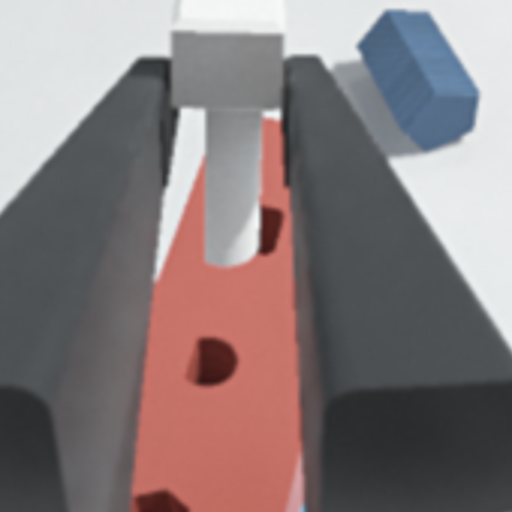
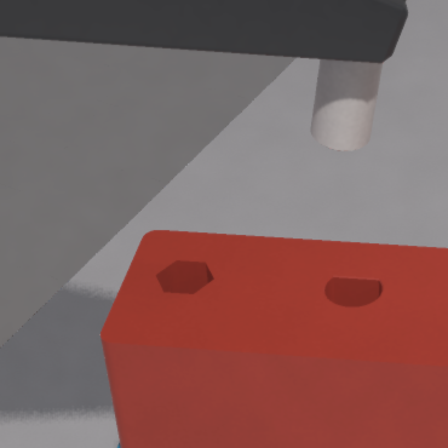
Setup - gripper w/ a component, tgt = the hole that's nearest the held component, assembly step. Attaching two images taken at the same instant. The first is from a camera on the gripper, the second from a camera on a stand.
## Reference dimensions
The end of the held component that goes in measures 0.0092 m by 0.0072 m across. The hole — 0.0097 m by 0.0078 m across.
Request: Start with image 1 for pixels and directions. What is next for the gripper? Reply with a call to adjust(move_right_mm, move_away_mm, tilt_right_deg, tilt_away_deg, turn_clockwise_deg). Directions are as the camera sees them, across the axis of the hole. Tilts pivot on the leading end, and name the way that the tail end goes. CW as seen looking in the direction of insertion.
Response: adjust(-3.8, 1.6, -3, -9, 14)
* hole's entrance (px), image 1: (207, 361)
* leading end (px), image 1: (224, 244)
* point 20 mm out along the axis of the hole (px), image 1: (201, 292)
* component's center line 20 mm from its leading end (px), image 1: (226, 129)
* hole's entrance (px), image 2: (353, 288)
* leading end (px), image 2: (340, 134)
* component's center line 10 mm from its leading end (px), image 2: (348, 79)
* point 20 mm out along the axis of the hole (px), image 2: (349, 190)
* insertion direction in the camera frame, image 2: [0.00, 0.79, 0.61]
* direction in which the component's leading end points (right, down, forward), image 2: [-0.16, 0.77, 0.62]
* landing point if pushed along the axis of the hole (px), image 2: (347, 303)
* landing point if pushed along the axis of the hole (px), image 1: (232, 367)
